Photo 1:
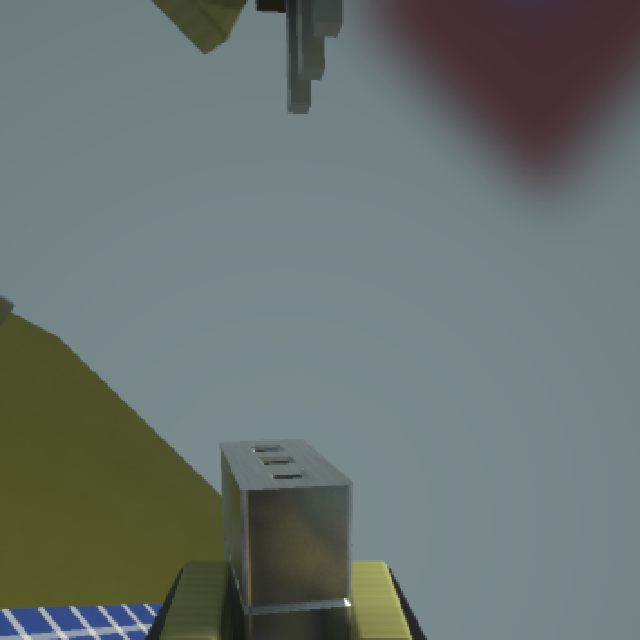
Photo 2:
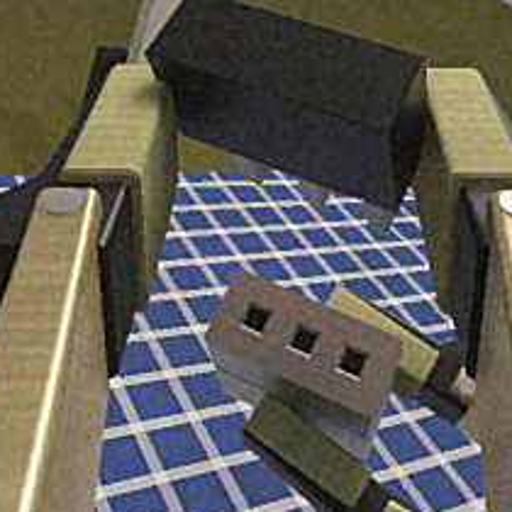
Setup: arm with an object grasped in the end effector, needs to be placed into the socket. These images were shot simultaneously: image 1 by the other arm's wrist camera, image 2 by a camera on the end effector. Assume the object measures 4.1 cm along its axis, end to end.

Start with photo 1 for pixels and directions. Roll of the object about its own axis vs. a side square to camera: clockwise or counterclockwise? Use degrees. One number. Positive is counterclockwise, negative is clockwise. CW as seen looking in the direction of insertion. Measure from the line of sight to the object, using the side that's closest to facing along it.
11
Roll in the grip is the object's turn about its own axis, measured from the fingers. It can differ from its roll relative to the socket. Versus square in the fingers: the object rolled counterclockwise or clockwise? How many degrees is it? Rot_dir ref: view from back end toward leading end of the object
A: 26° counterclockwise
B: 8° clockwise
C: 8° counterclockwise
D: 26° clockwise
D
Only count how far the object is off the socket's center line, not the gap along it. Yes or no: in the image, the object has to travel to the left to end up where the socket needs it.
Yes
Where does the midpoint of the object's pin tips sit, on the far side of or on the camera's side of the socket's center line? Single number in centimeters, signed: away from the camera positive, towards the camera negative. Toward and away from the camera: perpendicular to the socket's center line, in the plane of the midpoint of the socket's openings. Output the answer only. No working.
0.1
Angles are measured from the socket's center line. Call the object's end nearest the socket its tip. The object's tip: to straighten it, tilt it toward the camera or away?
Away, by 8°.
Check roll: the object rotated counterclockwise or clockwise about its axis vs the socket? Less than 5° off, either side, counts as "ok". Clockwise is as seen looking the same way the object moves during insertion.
ok
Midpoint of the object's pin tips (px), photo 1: (311, 73)
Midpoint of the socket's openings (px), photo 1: (276, 460)
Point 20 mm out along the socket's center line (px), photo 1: (275, 350)
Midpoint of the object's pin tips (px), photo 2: (317, 197)
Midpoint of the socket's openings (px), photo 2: (303, 339)
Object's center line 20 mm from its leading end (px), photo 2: (301, 134)
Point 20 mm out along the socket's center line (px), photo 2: (302, 311)
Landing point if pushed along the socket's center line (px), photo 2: (317, 314)
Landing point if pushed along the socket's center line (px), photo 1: (311, 459)
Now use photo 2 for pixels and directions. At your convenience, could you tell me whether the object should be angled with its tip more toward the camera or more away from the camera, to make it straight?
Away
